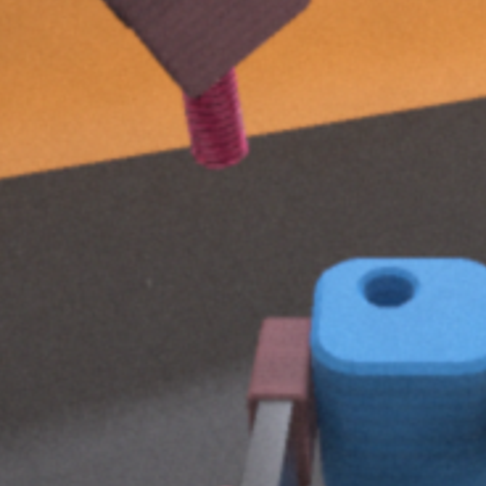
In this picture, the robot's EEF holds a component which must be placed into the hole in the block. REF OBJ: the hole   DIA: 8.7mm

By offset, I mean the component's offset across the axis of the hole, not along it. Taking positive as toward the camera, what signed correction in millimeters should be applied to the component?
-2.4 mm
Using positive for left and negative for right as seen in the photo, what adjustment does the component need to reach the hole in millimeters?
-24.1 mm
